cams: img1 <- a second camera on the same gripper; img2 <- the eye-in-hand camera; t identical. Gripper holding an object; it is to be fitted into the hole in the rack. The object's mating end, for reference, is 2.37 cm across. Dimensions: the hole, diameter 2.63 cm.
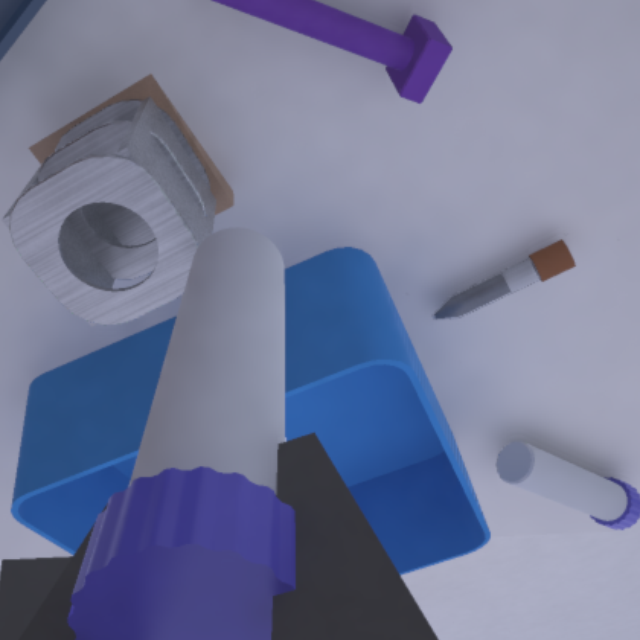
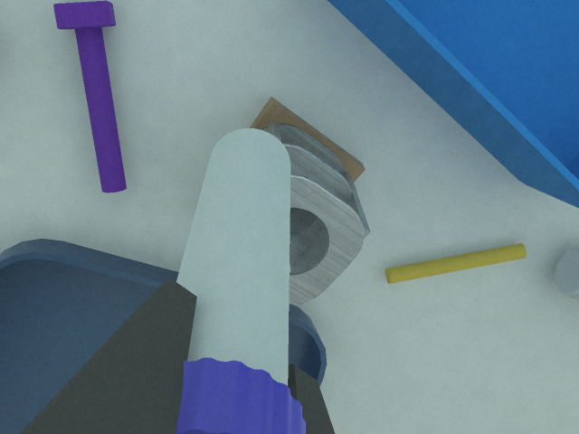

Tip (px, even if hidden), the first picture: [238, 269]
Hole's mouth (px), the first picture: [108, 248]
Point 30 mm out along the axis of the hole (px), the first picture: [85, 308]
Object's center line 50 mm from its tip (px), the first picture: [224, 376]
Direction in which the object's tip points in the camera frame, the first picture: [0.01, -0.51, 0.86]
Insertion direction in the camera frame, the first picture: [-0.03, -0.58, 0.82]
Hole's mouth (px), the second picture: [290, 242]
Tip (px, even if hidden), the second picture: [250, 164]
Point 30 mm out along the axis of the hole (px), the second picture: [295, 295]
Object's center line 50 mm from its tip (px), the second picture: [236, 264]
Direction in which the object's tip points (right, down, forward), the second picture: [0.01, -0.53, 0.85]
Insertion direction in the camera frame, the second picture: [-0.05, -0.48, 0.88]
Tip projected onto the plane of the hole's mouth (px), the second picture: [250, 152]
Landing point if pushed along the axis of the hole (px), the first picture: [239, 253]

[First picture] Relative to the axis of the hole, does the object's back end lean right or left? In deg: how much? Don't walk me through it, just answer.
Left, 3°

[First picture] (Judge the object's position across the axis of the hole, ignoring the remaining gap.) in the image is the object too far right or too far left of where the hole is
too far right

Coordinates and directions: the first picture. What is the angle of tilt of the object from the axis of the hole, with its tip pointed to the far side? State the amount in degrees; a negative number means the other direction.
4

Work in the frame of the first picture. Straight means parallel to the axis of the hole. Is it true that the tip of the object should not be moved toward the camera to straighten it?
No
